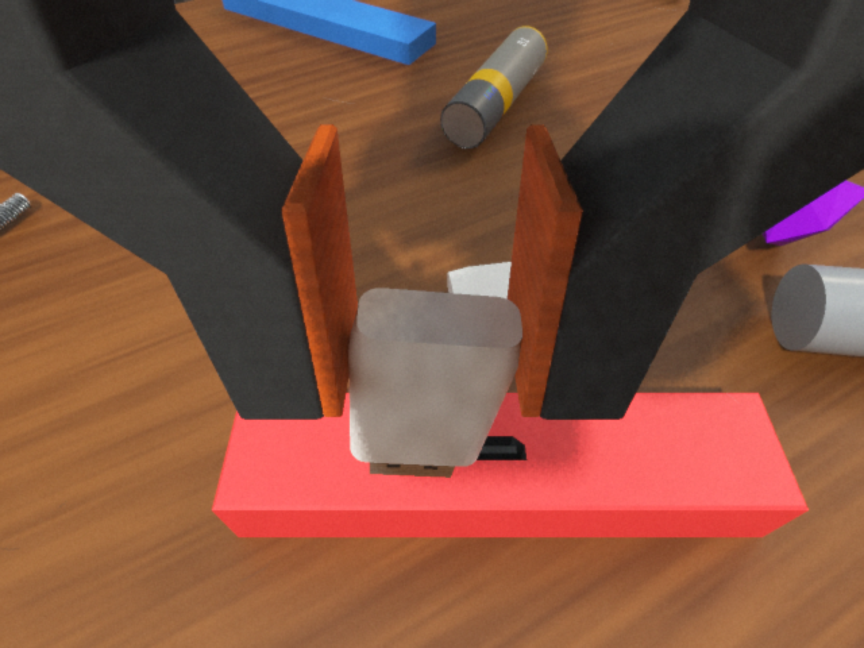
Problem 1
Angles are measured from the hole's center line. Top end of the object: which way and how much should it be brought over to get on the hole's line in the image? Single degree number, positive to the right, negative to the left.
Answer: -7°

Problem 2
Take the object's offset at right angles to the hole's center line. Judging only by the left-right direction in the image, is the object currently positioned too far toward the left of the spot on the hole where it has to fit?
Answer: Yes

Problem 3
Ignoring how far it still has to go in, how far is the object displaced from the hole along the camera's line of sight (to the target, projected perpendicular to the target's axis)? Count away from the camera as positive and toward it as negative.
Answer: -9.4 mm

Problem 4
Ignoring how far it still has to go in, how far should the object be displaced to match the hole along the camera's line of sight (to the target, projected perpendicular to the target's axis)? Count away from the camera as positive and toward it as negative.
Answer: +9.4 mm
